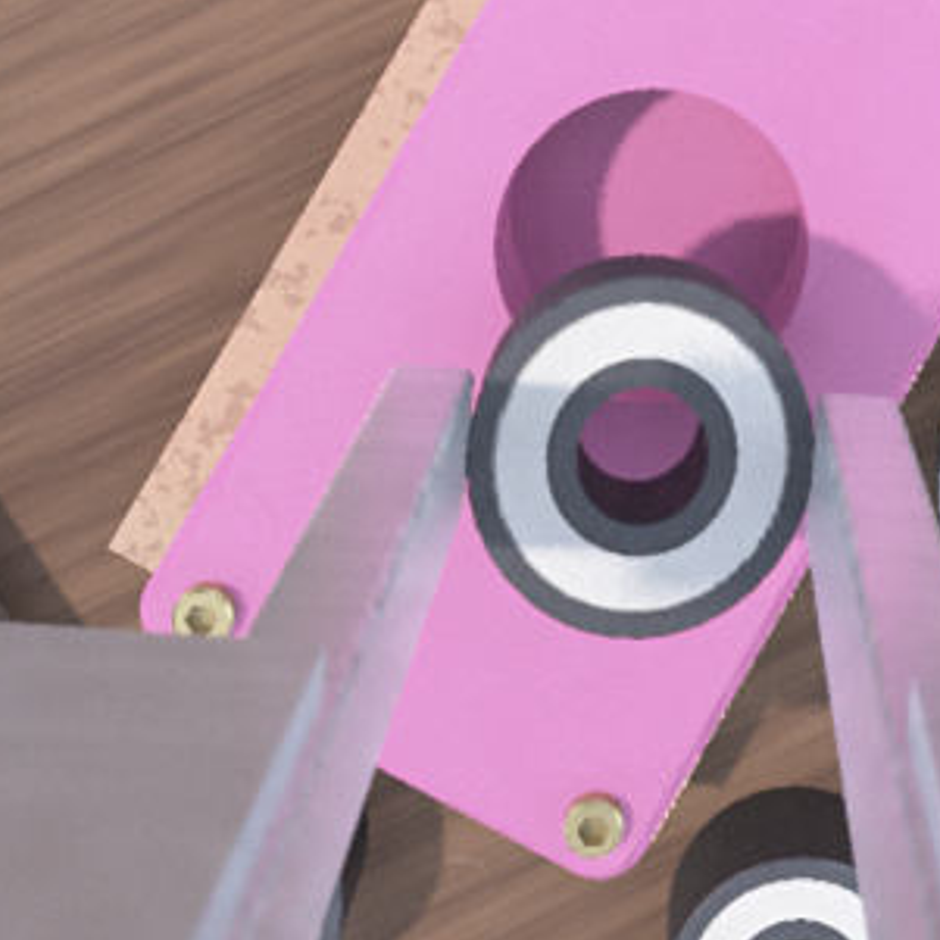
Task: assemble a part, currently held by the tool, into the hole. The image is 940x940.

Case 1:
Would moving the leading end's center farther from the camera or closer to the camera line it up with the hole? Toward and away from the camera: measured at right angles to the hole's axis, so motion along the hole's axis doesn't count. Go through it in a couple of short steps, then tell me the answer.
Leading end at (637, 416), hole at (652, 245)
Gap along the axis ≈ 6.2 mm
Pushed straight in, it lands at (640, 389)
Its miss has a component of 144.0 px farther from the camera
Scale that way ≈ 11.75 px/mm
Offset = 144.0 / 11.75 = 12.3 mm
So: Closer
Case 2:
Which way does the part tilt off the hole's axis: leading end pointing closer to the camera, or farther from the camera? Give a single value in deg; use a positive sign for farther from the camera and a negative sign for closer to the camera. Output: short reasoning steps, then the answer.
Leading end at (637, 416)
10 mm back along its center line: (641, 450)
If it were straight, that would be at (632, 467)
The difference has a component of 17.9 px closer to the camera
At about 13.36 px/mm, that's 17.9 / 13.36 = 1.3 mm
Its rear end leans asin(1.3 / 10) = 7° that way, so its leading end points farther from the camera
So: 7
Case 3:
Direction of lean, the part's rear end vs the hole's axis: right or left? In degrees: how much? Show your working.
Leading end at (637, 416)
10 mm back along its center line: (641, 450)
If it were straight, that would be at (632, 467)
The difference has a component of 7.3 px right
At about 13.36 px/mm, that's 7.3 / 13.36 = 0.5 mm
Its rear end leans asin(0.5 / 10) = 3° that way, so its leading end points left
So: 3° right
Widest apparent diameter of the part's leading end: 333 px
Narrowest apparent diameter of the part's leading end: 314 px
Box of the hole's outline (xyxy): [495, 89, 807, 401]
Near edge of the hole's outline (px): (668, 89)
